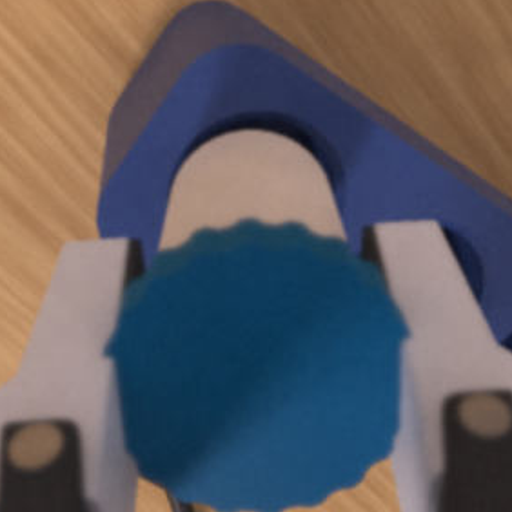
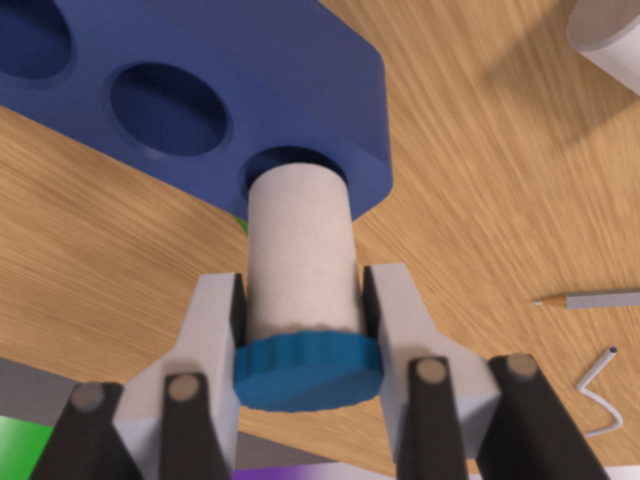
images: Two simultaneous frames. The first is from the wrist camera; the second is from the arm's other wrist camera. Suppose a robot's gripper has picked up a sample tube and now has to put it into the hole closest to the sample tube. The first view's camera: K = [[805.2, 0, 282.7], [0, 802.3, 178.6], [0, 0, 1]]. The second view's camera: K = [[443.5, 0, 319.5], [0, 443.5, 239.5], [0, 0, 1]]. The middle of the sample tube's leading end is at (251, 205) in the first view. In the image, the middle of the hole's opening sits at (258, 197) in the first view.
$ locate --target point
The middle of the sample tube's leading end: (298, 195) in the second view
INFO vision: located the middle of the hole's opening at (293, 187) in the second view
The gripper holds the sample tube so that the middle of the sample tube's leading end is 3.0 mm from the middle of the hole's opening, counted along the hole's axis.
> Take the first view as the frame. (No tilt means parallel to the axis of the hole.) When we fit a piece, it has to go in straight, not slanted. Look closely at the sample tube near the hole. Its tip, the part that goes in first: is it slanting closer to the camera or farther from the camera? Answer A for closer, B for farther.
B

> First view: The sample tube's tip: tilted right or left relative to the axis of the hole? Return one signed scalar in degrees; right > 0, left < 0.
5.8

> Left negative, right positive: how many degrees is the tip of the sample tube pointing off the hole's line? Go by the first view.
5.8°
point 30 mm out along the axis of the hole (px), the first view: (289, 277)
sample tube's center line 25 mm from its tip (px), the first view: (254, 271)
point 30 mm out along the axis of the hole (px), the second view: (283, 280)
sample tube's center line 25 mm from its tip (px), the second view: (303, 274)
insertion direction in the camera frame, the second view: [0.04, -0.81, 0.58]
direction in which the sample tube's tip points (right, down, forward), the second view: [-0.07, -0.82, 0.57]
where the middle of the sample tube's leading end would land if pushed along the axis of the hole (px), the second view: (299, 187)
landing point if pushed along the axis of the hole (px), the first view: (248, 199)

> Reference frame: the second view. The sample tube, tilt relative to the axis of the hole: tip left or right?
left

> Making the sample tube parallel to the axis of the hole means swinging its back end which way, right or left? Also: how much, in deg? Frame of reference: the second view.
6.5° left
